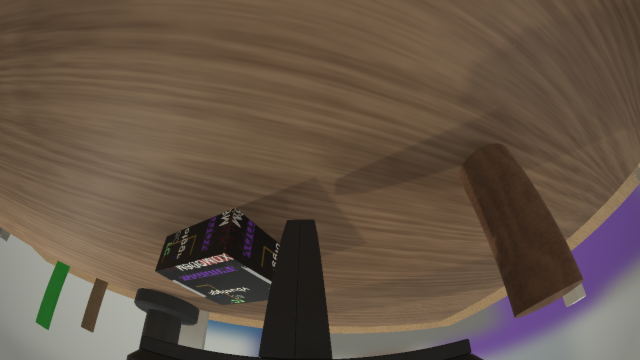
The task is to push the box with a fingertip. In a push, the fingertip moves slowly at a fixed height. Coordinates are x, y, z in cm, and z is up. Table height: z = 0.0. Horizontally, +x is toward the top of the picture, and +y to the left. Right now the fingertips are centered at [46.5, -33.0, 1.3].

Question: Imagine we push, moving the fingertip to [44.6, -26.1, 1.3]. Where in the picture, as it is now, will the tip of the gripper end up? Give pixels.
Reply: [185, 241]

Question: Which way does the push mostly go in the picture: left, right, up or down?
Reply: left

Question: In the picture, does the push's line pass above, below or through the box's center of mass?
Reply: Above it

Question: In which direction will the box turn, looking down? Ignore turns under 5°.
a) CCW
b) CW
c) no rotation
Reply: a
